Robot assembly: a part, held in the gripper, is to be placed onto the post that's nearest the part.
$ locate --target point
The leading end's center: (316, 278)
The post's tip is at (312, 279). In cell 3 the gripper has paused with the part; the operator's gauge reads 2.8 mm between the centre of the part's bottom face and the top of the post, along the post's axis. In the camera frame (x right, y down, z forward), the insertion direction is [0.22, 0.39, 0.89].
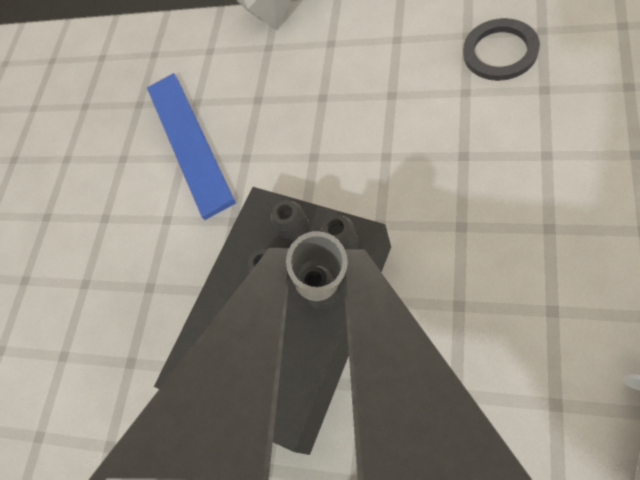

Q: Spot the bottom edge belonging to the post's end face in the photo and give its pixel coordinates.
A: (312, 292)
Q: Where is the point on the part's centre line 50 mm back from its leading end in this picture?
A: (316, 262)
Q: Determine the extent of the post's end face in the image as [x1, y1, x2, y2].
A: [299, 266, 326, 292]
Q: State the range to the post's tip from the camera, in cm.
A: 19.9 cm
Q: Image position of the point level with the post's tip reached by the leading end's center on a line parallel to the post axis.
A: (318, 280)
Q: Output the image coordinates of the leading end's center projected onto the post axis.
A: (311, 276)
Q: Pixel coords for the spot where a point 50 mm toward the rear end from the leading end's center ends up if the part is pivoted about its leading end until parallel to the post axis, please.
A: (275, 218)
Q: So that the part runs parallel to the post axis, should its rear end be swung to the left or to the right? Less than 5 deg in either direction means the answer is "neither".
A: left
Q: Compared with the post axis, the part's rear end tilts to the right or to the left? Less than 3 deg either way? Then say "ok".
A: right
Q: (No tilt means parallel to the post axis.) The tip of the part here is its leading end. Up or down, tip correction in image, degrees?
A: Down 15°
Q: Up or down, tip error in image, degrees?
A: Up 15°
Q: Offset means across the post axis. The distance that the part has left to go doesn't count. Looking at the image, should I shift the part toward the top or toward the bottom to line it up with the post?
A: Shift it toward the top of the image.
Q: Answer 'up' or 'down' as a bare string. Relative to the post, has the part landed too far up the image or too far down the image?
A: down
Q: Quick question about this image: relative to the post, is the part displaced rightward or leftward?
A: It's displaced rightward.
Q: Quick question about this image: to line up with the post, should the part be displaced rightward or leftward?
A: It should be displaced leftward.
